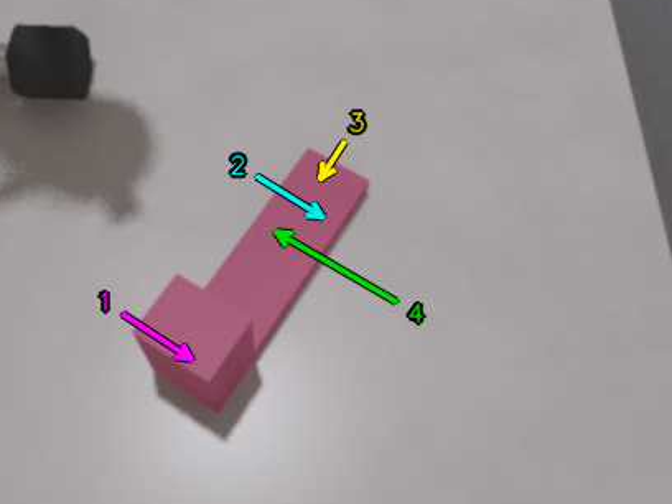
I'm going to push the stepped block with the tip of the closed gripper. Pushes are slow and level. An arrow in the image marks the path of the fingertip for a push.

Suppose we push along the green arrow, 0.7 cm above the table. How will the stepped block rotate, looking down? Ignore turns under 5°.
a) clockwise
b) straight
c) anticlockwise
c
